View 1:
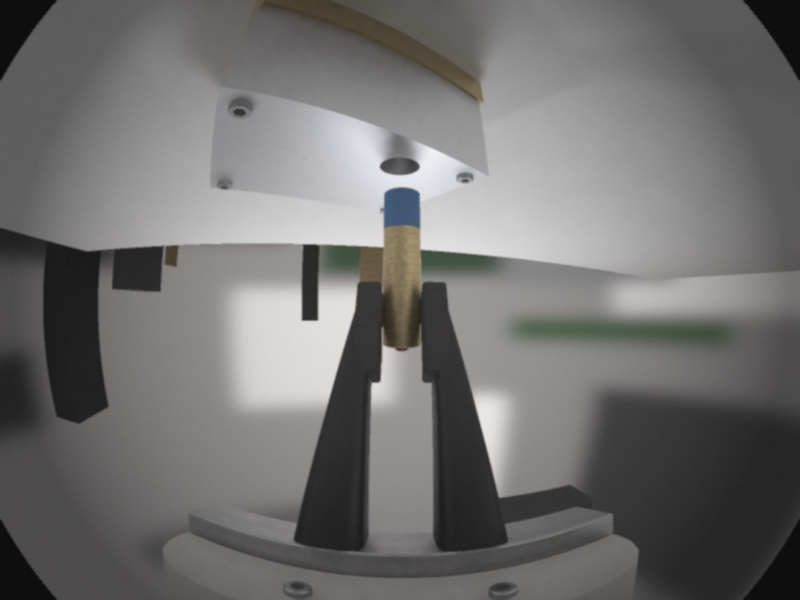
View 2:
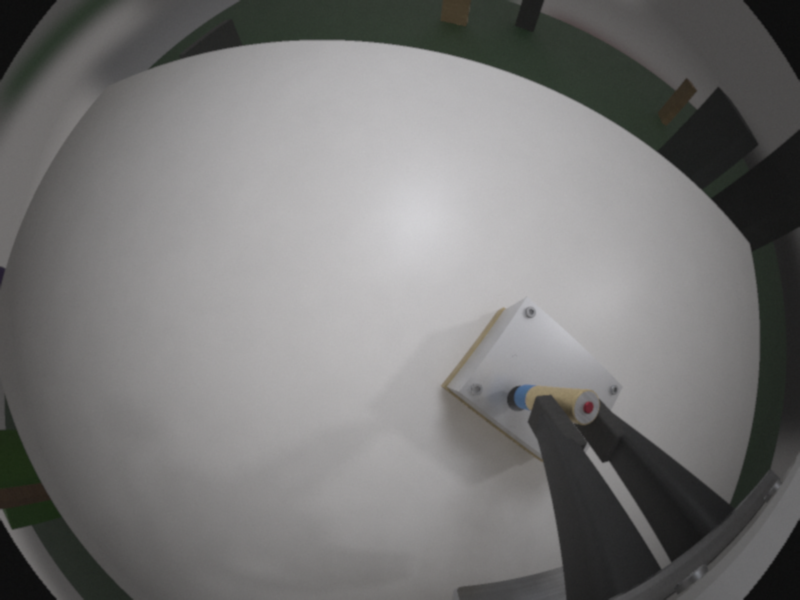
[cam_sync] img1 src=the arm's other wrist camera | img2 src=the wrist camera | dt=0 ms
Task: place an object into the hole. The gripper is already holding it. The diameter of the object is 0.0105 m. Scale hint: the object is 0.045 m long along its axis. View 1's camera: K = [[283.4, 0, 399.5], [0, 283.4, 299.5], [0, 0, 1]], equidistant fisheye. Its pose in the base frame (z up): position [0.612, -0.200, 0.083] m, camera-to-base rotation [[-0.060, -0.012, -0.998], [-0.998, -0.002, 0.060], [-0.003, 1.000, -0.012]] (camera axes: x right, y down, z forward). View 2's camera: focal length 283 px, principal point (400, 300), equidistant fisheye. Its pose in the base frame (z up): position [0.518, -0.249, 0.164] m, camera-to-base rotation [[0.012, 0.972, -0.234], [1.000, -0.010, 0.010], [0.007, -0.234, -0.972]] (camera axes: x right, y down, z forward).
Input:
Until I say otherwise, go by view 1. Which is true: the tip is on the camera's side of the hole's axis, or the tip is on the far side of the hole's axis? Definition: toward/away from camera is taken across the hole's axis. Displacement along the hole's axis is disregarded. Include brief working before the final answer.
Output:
View 1: tip at (402, 193), hole at (399, 167)
View 2: tip at (525, 396), hole at (518, 398)
Let g be the gap along the axis, d the offset away from view 1's camera, and s the offset to the right in view 1
s ≈ 0.7 mm
In view 1 it looks 7.9 mm out along the axis: 0.89 g + 0.46 d = 7.9
In view 2 it looks -1.5 mm across the axis (down is positive): -0.97 d + 0.24 s = -1.5
Solving: g = 8.0 mm, d = 1.7 mm
Answer: far side
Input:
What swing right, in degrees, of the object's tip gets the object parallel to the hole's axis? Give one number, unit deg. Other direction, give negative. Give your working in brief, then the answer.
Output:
Tip at (402, 193)
30 mm back along its center line: (401, 295)
If it were straight, that would be at (401, 295)
The difference has a component of 0.0 px left
At about 3.61 px/mm, that's 0.0 / 3.61 = 0.0 mm
Its tail end leans asin(0.0 / 30) = 0° that way
Answer: 0
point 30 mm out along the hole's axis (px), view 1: (399, 266)
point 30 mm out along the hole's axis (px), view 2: (552, 405)
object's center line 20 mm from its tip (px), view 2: (547, 400)
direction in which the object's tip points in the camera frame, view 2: [-0.01, 0.23, 0.97]
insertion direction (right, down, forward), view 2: [-0.01, 0.23, 0.97]
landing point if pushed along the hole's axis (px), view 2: (517, 395)
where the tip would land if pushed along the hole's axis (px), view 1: (402, 169)
